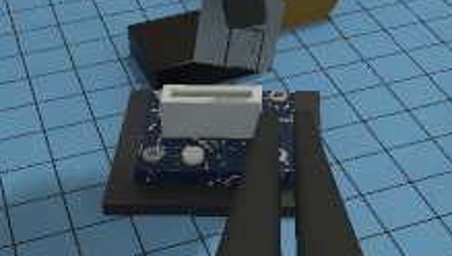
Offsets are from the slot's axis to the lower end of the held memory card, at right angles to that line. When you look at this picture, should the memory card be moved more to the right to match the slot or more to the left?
left

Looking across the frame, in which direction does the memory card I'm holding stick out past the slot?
To the right.

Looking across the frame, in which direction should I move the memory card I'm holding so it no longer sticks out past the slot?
To the left.

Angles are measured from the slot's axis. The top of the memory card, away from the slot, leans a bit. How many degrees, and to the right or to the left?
10° to the right

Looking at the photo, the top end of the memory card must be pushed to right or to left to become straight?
left

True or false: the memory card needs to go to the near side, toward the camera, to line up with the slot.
False
